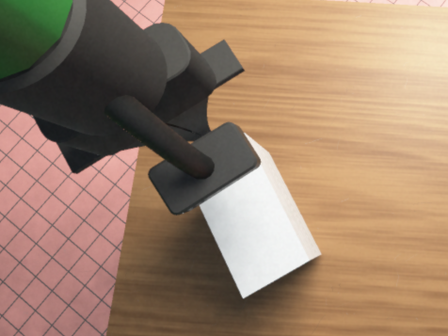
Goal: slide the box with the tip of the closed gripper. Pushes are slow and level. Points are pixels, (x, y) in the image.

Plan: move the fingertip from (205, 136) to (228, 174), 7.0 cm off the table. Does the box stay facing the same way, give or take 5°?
Yes
